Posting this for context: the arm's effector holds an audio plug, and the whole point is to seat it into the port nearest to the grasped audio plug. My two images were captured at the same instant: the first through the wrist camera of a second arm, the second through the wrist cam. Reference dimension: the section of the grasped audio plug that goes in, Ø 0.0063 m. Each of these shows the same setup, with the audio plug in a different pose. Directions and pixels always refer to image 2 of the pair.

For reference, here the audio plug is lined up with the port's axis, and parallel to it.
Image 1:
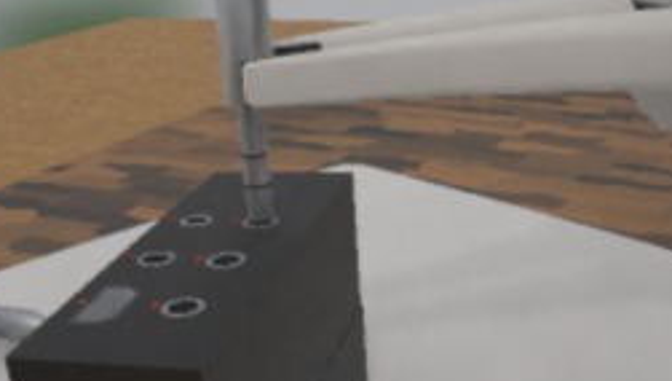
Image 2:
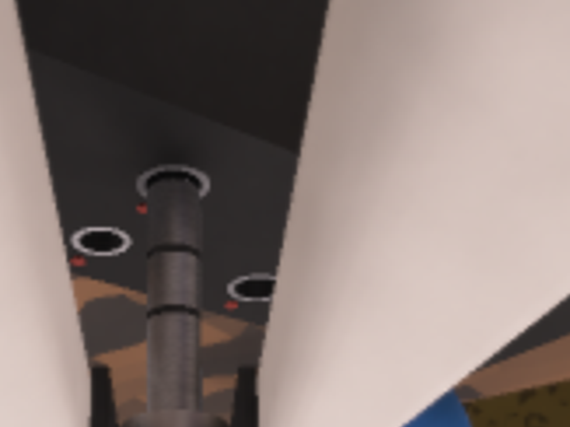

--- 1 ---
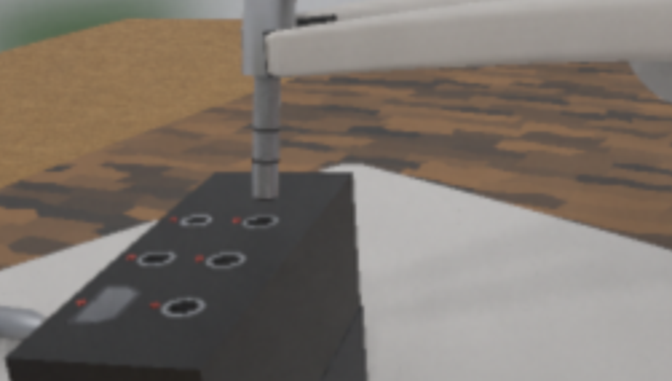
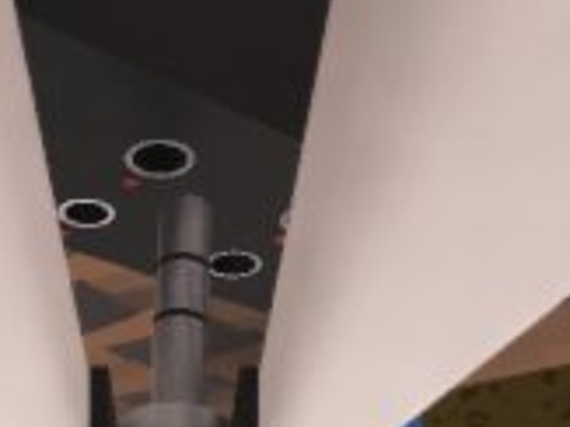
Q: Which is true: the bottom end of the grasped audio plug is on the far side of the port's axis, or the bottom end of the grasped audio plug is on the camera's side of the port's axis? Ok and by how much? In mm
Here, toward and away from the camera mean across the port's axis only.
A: Camera's side, 0.6 mm
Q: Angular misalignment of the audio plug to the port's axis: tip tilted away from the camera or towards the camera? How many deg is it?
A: Away, 7°
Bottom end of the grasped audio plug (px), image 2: x=185, y=204
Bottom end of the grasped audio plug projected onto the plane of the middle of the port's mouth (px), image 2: x=185, y=156
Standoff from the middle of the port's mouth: 6.5 mm
